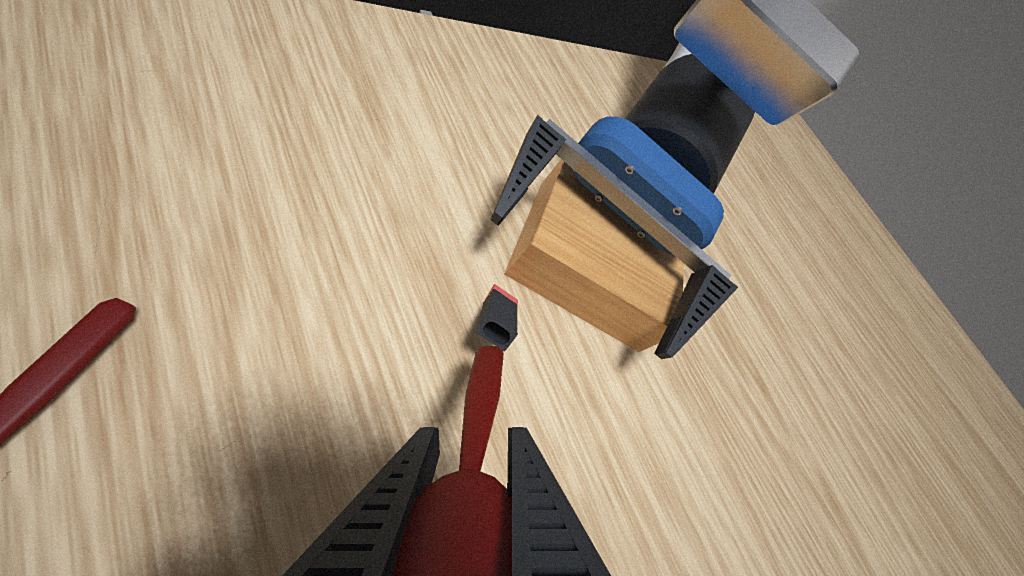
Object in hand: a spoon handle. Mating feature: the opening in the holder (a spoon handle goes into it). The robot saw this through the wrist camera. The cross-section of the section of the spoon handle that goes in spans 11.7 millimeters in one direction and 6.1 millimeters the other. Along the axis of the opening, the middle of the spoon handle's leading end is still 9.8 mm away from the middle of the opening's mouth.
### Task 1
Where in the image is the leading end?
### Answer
(490, 349)

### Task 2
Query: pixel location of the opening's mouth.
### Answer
(496, 333)

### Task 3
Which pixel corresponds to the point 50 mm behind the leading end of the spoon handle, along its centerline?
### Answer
(478, 418)

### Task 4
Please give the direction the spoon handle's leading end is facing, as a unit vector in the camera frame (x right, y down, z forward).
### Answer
[0.02, -0.27, 0.96]

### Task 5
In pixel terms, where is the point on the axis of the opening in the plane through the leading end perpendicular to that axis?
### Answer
(495, 341)

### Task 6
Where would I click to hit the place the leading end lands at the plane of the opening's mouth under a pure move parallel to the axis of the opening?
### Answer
(491, 340)

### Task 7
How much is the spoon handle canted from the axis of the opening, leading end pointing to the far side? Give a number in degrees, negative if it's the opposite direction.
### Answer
-1

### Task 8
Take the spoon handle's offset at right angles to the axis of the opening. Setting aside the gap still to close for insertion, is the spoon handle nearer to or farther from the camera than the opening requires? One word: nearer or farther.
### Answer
farther

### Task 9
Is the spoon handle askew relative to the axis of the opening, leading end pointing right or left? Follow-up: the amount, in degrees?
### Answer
right, 1 degree

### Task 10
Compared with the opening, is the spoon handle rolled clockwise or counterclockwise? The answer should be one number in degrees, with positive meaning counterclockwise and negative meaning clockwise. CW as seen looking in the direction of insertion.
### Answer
36

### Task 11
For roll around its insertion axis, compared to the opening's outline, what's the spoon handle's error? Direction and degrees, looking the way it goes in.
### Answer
Counterclockwise 36°

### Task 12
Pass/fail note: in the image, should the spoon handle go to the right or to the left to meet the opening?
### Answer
To the right

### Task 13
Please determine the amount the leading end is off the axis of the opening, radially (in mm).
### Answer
4.4 mm
